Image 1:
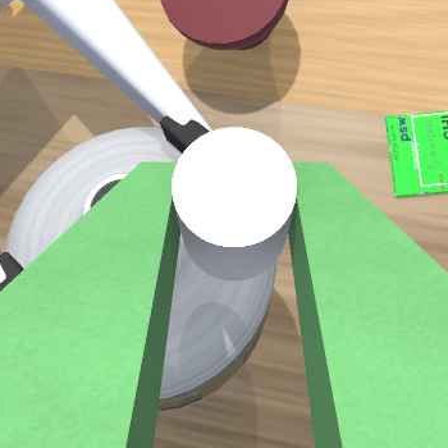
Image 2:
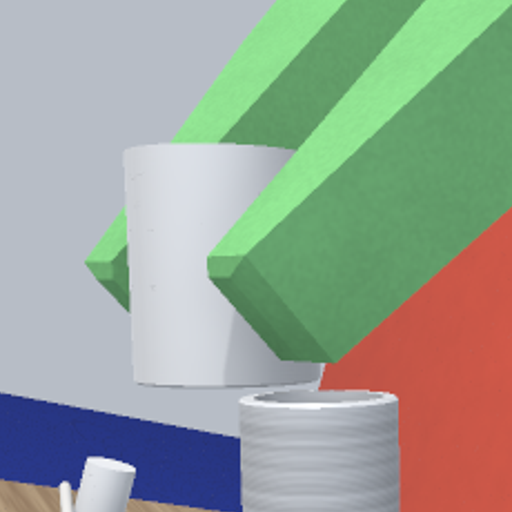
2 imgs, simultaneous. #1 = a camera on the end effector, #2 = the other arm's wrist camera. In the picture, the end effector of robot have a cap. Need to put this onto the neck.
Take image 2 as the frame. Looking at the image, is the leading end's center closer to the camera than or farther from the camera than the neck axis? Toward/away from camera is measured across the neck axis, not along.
Farther
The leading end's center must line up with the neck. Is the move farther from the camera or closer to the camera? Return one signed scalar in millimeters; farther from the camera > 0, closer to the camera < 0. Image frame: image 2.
-20.0
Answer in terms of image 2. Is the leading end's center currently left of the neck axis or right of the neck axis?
Left
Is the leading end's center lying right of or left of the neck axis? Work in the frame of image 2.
Left
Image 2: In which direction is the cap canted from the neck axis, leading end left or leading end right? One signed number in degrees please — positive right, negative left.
0
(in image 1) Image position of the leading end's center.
(234, 227)
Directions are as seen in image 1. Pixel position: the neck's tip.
(121, 209)
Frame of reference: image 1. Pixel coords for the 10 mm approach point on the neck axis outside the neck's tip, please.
(114, 192)
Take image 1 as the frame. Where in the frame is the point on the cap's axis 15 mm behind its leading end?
(234, 202)
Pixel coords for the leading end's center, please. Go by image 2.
(229, 380)
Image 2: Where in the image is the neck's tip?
(319, 396)
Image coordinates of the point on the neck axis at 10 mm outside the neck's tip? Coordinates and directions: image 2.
(317, 290)
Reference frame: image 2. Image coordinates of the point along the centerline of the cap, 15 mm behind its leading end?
(224, 244)
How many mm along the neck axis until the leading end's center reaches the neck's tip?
0.1 mm
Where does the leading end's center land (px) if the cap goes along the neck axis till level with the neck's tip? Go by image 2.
(229, 381)
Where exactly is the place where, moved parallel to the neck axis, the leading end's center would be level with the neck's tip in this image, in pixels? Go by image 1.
(234, 227)
